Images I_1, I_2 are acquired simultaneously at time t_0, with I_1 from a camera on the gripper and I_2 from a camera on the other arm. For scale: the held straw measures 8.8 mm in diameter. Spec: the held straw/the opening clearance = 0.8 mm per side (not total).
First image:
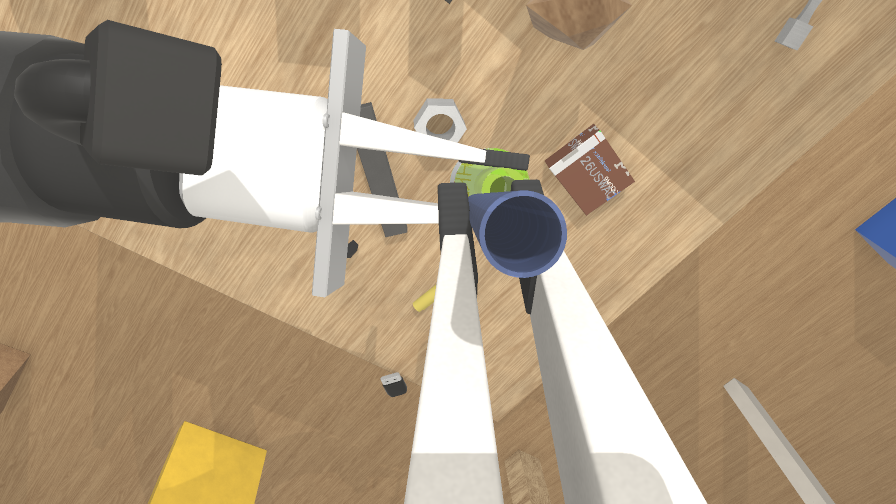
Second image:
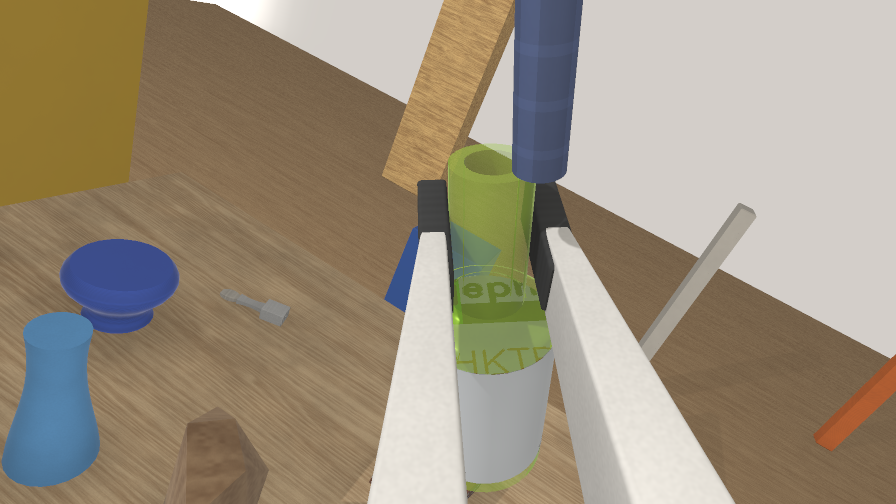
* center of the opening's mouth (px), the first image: (504, 191)
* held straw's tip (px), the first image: (476, 206)
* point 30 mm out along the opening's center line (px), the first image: (519, 196)
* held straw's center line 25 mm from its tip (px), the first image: (479, 208)
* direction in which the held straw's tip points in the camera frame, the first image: [0.02, -0.11, 0.99]
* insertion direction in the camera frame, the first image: [-0.04, -0.17, 0.99]
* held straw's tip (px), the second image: (539, 168)
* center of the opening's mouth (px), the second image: (492, 162)
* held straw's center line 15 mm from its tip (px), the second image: (544, 78)
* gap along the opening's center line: 3.1 mm
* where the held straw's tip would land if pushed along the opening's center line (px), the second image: (537, 185)
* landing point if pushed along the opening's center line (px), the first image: (475, 205)
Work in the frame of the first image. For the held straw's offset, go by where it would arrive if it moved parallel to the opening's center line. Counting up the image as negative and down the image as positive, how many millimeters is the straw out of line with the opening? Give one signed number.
+5.2 mm
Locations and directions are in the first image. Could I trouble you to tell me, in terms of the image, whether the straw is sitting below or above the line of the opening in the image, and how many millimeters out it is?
Below, 5.2 mm
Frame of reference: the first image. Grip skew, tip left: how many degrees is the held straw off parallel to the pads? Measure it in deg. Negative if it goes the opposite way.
-3
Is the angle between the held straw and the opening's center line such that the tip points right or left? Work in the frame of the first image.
right
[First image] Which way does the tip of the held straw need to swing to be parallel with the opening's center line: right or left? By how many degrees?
3° left
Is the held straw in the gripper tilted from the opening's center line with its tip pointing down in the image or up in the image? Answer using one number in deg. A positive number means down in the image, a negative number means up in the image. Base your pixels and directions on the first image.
3
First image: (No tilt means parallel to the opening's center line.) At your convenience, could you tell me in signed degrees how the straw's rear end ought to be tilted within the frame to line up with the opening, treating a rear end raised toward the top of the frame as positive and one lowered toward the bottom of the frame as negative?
-3°
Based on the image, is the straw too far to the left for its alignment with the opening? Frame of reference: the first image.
Yes
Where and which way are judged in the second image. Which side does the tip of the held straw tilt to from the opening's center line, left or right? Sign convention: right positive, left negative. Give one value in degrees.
2
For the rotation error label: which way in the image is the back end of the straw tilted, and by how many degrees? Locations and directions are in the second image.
Left, 2°
